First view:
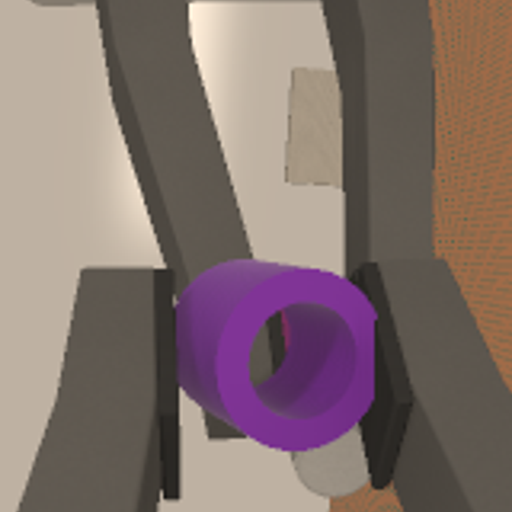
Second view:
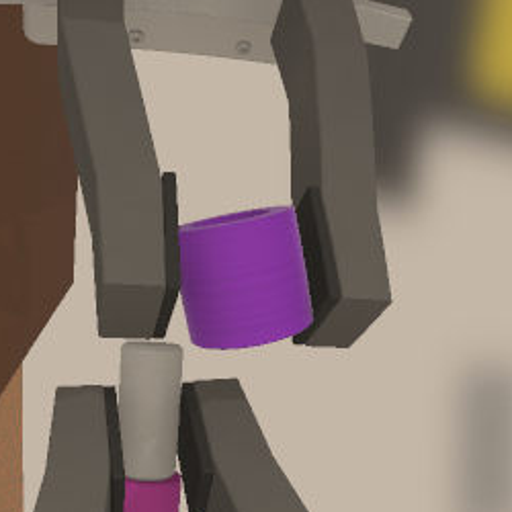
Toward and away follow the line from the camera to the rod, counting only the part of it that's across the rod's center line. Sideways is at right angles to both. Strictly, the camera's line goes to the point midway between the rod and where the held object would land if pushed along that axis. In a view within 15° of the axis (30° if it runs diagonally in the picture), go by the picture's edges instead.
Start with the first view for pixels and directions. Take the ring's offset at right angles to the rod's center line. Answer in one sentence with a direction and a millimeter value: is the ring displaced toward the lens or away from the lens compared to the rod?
It is displaced 27.0 mm toward the lens.

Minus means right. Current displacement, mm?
6.6 mm

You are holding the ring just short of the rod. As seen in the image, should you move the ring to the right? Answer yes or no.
Yes

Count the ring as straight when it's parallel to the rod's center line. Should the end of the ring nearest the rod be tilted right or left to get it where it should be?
right

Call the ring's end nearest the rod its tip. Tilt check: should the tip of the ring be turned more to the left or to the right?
right

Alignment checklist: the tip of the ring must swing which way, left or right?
right

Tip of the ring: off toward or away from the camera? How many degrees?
Away, 3°

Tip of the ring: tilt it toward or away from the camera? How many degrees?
Toward, 3°
